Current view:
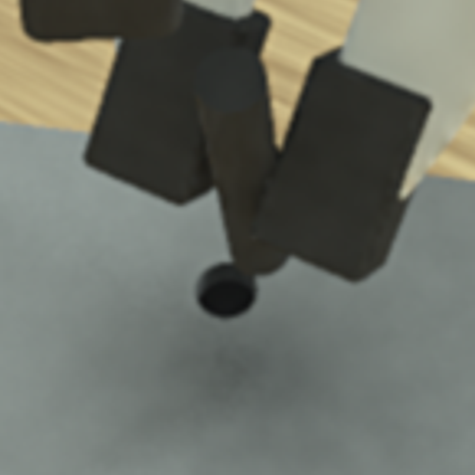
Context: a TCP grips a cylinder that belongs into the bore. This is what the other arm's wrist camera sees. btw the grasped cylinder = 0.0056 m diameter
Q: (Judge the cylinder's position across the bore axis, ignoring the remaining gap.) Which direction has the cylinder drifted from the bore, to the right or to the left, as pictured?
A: It has drifted to the right.
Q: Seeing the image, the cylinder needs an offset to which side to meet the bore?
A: The left
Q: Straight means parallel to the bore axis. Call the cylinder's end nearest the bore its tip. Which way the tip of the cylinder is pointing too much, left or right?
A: It points too much to the right.
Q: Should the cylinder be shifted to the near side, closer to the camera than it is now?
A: No
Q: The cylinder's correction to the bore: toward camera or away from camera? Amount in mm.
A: Away from camera, 1.0 mm.
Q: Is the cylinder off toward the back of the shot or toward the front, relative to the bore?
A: Toward the front
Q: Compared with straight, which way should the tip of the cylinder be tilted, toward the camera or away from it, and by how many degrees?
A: Toward the camera, 3°
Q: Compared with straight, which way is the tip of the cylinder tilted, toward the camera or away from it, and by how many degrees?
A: Away from the camera, 3°
